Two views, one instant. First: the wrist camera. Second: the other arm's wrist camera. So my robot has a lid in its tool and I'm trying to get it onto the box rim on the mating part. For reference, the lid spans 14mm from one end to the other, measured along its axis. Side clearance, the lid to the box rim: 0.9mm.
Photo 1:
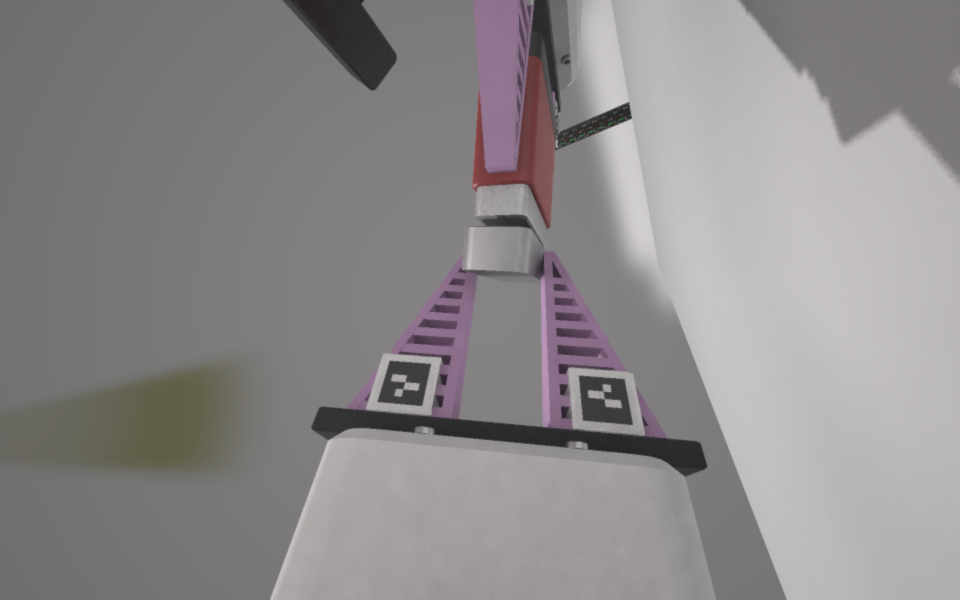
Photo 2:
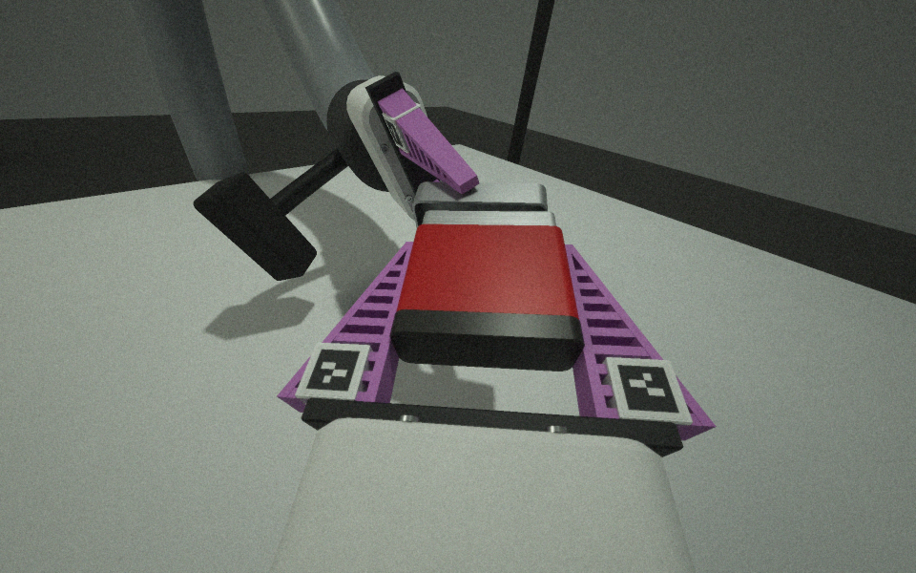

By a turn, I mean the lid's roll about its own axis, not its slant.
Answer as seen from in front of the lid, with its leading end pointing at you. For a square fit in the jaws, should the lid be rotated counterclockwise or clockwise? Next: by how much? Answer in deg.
Counterclockwise, 13°

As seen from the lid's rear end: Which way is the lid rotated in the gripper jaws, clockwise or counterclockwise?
Counterclockwise

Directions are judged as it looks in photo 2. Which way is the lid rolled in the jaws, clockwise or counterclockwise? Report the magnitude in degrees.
Clockwise, 13°

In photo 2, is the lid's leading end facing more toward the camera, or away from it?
Toward

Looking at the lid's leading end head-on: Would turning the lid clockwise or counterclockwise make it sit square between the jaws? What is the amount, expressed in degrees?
Counterclockwise, 13°
